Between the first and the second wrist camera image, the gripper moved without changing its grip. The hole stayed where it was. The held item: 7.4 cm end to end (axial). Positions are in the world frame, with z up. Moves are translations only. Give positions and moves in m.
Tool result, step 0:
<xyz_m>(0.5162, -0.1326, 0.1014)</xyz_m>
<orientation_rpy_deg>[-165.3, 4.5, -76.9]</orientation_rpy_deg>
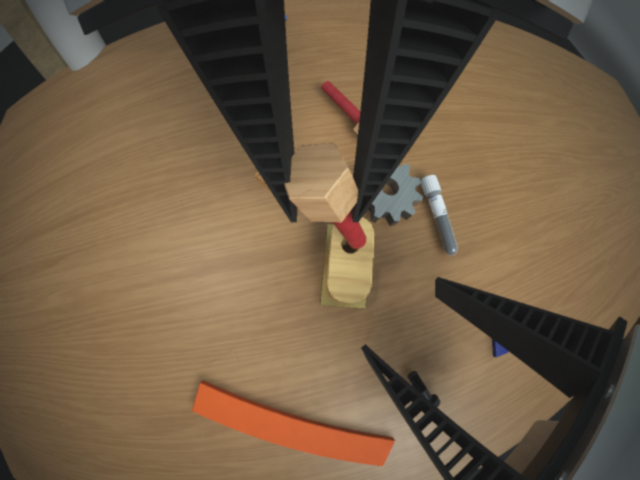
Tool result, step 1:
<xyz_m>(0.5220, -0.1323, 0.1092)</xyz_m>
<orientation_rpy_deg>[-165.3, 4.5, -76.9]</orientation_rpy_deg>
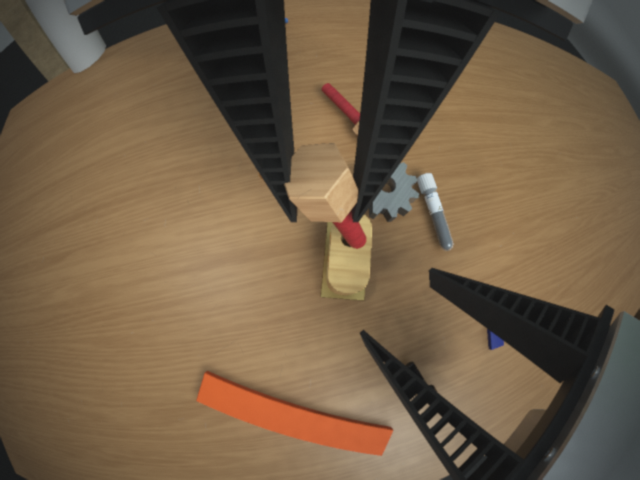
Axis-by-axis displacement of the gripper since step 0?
(0.0058, 0.0003, 0.0078)
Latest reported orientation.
[-165.3, 4.5, -76.9]
